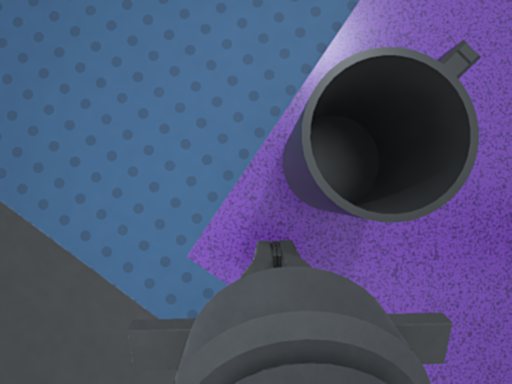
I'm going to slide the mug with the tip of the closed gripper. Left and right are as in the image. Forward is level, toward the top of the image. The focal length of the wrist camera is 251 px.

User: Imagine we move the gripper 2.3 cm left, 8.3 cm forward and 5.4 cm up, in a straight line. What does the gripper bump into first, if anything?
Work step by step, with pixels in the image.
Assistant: Path of the gripper's tip: (274, 254) to (229, 84)
Height above the table: 2.8 cm to 8.3 cm
Nothing is in the way.
Answer: Nothing

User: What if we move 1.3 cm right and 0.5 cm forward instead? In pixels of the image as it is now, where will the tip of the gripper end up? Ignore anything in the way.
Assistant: (296, 246)

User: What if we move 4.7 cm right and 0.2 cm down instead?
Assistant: (348, 253)

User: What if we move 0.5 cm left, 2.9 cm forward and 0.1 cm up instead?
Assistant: (266, 207)

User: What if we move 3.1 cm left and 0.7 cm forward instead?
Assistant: (225, 243)

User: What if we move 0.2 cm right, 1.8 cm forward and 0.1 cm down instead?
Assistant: (278, 224)
